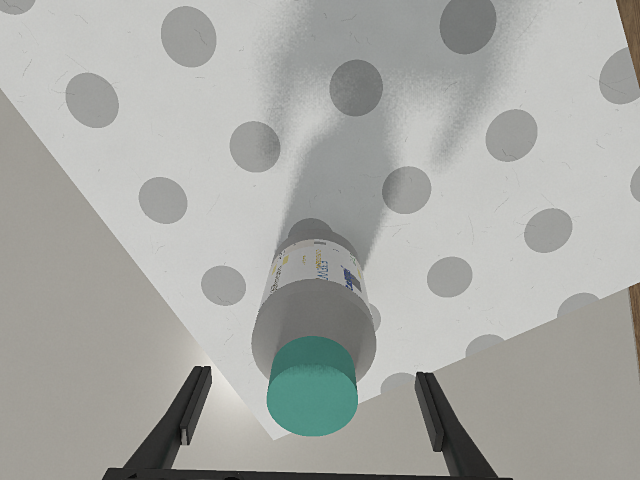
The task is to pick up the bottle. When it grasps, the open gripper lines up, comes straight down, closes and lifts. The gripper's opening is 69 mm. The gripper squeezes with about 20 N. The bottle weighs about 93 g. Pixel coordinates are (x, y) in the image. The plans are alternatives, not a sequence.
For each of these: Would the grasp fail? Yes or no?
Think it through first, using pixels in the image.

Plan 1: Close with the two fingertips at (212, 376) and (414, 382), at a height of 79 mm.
Way in: clear.
The fingers overlap it by 15 mm from their tips.
Width at the pads: 27 mm
Once gripped, the pads press on it about 5° from head-on.
Weight: about 93 g
Center of mass: (314, 311), 4 mm horizontally from the middle of where it's gripped
The pads can hold that.
Answer: No

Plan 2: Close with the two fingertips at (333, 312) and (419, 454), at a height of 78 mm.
Way in: clear.
The fingers overlap it by 16 mm from their tips.
They meet a corner or a slope.
That's too steep for friction to hold.
Answer: Yes
